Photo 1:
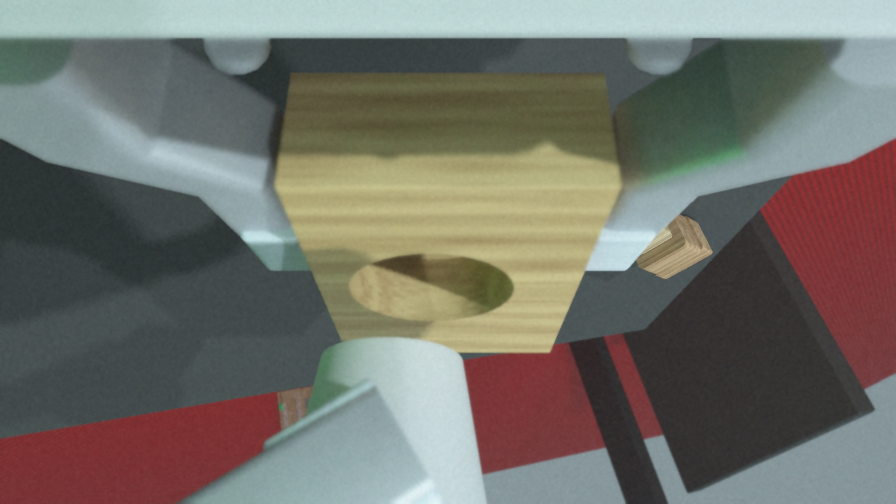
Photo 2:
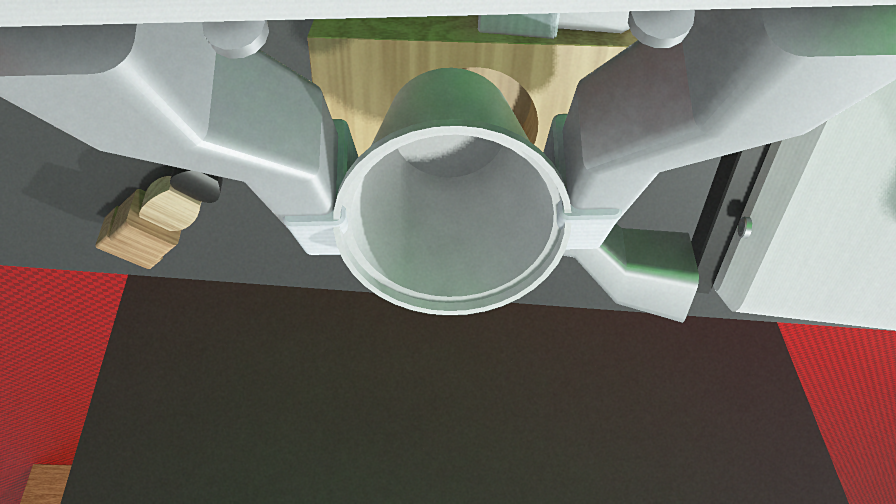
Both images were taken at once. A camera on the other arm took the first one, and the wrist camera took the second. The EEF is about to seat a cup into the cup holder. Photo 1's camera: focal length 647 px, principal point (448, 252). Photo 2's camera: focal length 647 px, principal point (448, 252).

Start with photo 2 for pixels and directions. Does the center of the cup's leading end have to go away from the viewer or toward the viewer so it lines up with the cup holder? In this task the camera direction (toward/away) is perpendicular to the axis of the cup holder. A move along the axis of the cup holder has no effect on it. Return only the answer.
away
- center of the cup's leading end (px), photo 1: (392, 361)
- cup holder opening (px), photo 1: (431, 290)
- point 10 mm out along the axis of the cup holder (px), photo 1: (430, 346)
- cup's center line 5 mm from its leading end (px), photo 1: (390, 390)
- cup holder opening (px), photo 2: (472, 129)
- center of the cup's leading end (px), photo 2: (449, 126)
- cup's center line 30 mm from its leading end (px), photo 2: (452, 219)
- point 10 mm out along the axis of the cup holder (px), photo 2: (474, 154)
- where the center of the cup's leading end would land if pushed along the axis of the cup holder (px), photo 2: (448, 100)
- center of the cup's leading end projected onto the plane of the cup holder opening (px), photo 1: (394, 302)
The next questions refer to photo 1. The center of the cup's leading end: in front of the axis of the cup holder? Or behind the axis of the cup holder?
behind
